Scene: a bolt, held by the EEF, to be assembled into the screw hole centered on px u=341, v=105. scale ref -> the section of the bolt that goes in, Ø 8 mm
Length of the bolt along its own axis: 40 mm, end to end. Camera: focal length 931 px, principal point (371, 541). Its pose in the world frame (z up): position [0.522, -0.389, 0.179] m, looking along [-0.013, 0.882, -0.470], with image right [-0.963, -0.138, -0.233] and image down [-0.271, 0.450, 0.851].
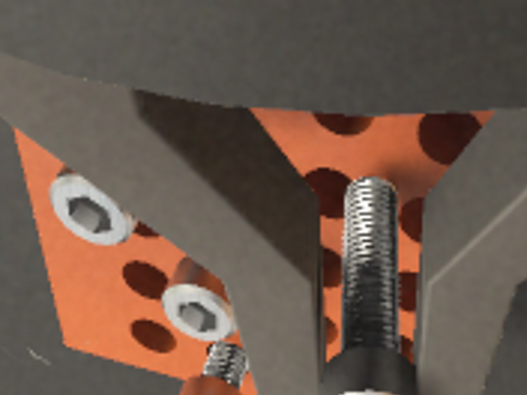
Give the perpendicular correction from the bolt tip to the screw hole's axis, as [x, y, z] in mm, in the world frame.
[6.5, -10.8, 0.0]
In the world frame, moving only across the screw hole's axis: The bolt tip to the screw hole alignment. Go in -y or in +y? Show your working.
Move right ≈ -8.2 mm, along [-0.99, 0.16, 0.00]
Move away from the camera ≈ -9.6 mm, along [0.16, 0.99, 0.00]
y: -8.2 × 0.16 + -9.6 × 0.99 = -10.8 mm
Answer: -y
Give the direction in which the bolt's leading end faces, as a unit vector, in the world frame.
[0.23, -0.02, -0.97]
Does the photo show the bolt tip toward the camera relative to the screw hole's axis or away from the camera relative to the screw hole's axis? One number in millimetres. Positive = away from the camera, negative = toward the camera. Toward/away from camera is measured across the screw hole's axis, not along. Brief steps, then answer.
Leading end at (371, 195), screw hole at (341, 105)
Gap along the axis ≈ 3.0 mm
Pushed straight in, it lands at (376, 181)
Its miss has a component of 55.4 px away from the camera
Scale that way ≈ 5.76 px/mm
Offset = 55.4 / 5.76 = 9.6 mm
Answer: +9.6
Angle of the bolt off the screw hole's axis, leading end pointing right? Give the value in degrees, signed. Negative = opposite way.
-13
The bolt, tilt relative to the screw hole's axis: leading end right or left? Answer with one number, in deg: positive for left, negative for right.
+13
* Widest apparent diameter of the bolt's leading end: 52 px
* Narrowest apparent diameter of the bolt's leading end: 40 px
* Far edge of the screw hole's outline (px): (332, 132)
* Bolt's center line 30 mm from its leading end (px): (369, 363)
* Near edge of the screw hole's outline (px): (351, 76)
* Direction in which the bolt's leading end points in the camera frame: [0.01, -0.90, 0.43]
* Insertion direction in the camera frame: [0.23, -0.85, 0.47]
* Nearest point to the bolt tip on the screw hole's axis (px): (336, 119)
